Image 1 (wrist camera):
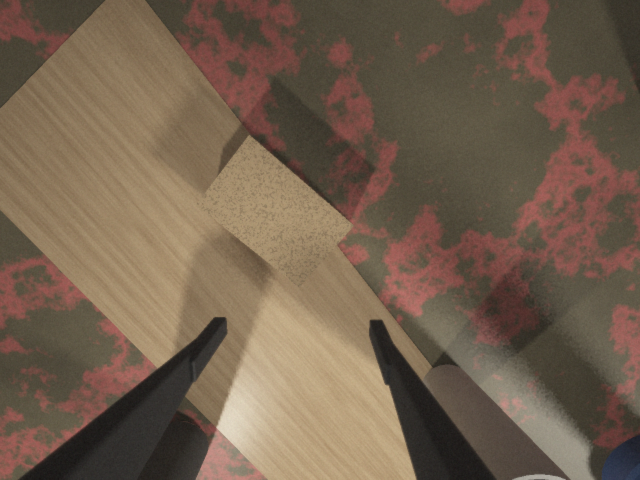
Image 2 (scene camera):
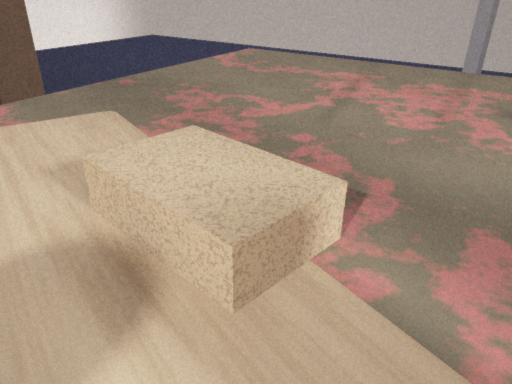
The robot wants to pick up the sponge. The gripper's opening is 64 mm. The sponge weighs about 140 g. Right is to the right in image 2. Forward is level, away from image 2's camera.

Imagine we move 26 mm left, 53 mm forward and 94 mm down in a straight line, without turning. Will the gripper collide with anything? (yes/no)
yes
